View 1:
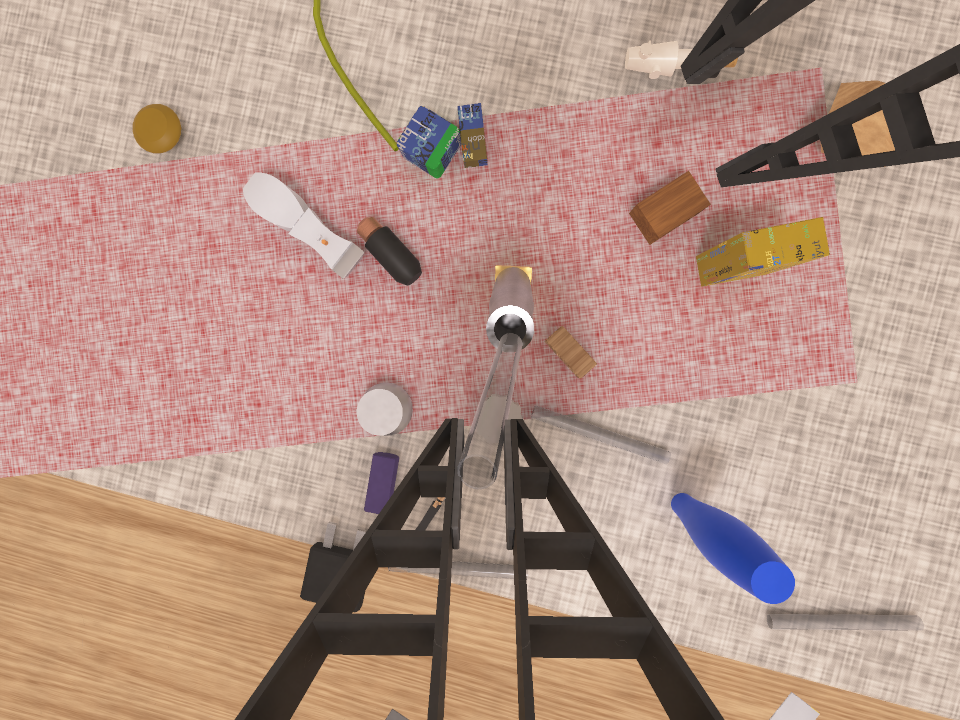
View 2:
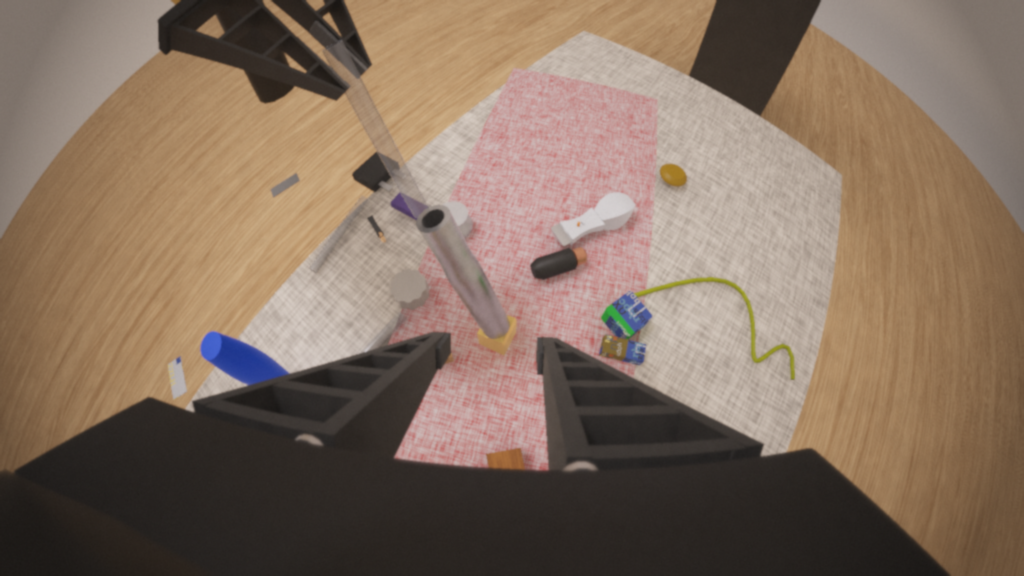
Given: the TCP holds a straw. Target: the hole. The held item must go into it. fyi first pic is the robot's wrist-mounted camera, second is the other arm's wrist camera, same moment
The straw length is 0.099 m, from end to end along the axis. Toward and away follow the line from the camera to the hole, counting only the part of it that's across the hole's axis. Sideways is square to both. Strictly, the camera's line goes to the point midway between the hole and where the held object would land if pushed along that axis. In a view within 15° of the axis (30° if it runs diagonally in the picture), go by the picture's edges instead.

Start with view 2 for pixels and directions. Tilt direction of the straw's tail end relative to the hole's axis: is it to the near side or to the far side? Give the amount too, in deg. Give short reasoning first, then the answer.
Leading end at [421, 211]
50 mm back along its center line: [379, 136]
If it were straight, that would be at [380, 140]
The difference has a component of 4.2 px to the far side
At about 0.94 px/mm, that's 4.2 / 0.94 = 4.5 mm
Its tail end leans asin(4.5 / 50) = 5° that way, so its leading end points to the near side
Answer: Far side, 5 degrees
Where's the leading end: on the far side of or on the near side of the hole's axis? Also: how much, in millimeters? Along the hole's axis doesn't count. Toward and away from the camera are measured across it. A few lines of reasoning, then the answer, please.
View 2: leading end at [421, 211], hole at [432, 218]
View 1: leading end at [510, 344], hole at [510, 329]
Let g be the gap along the axis, d the offset away from view 2's camera, and s the offset to the right in view 2
s ≈ -3.4 mm
In view 2 it looks 6.1 mm out along the axis: 0.76 g + 0.66 d + 0.01 s = 6.1
In view 1 it looks 6.0 mm out along the axis: 0.22 g + 0.8 d - 0.56 s = 6.0
Solving: g = 4.8 mm, d = 3.8 mm
Answer: Far side, 3.8 mm
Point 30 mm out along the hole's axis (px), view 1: [509, 347]
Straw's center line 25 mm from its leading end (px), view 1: [505, 364]
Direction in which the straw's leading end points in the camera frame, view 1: [0.14, -0.33, 0.93]
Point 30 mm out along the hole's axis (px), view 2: [410, 178]
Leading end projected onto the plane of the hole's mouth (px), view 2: [425, 217]
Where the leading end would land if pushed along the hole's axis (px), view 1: [510, 341]
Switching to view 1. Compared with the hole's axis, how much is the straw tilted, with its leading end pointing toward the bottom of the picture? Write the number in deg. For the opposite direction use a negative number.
-3
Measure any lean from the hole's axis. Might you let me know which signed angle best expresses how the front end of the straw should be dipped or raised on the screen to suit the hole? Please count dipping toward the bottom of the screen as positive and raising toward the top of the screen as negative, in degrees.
+3°
